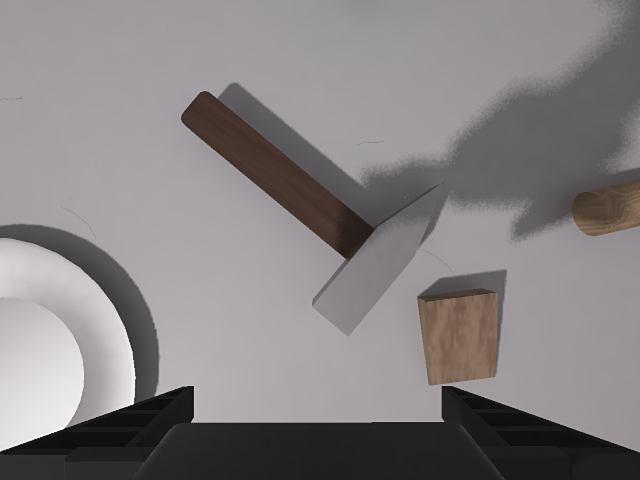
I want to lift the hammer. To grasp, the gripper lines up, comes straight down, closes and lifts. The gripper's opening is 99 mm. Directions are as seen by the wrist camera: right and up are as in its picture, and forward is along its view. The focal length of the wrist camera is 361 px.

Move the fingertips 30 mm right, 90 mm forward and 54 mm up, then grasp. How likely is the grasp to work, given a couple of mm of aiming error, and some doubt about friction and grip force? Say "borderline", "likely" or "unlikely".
borderline

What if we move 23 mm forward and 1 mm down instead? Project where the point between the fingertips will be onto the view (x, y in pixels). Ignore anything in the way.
(318, 381)

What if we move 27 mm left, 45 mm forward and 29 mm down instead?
(266, 418)

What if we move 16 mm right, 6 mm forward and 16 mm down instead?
(357, 433)

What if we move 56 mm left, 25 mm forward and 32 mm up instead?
(199, 310)

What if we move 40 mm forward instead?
(318, 366)

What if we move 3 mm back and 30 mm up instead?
(317, 329)

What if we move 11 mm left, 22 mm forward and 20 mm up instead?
(293, 335)
